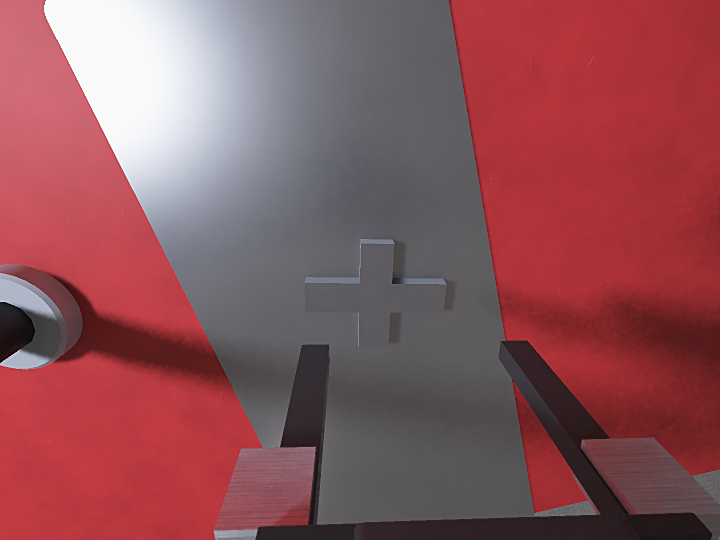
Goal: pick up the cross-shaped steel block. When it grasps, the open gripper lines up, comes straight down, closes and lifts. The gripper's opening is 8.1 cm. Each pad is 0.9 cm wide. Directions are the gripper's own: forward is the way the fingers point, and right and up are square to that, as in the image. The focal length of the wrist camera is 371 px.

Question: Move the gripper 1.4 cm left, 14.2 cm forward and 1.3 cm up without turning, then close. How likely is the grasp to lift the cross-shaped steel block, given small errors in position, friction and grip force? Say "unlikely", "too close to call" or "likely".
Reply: too close to call
